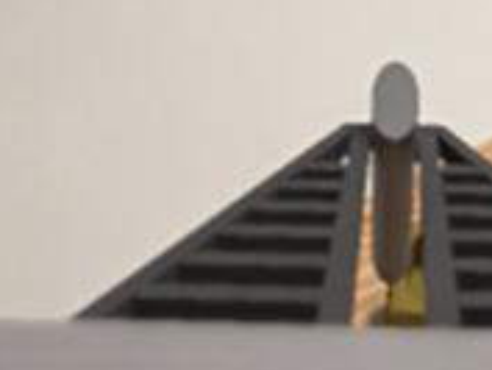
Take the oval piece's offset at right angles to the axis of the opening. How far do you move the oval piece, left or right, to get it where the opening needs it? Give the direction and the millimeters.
6.7 mm right
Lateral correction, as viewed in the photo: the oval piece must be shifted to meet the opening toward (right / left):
Right
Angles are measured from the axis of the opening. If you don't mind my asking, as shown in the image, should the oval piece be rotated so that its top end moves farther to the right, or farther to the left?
Its top end should move 5° farther to the left.
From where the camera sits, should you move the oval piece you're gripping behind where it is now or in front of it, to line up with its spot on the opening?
Behind
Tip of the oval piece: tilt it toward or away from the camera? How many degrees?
Toward, 3°
